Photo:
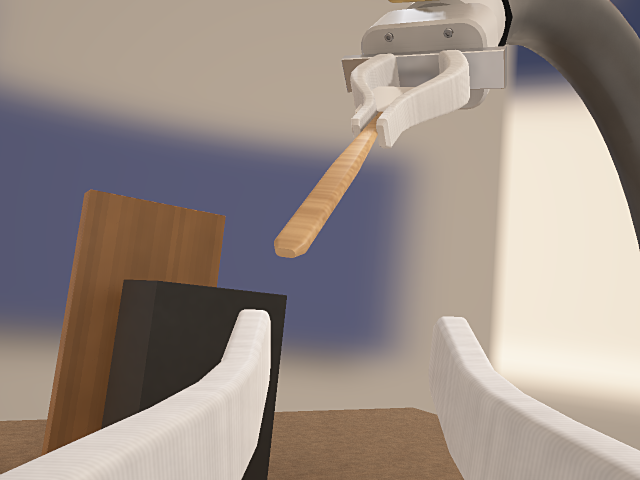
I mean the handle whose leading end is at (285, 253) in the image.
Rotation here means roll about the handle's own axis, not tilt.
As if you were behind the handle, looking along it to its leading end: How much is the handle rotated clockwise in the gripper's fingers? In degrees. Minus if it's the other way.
-4
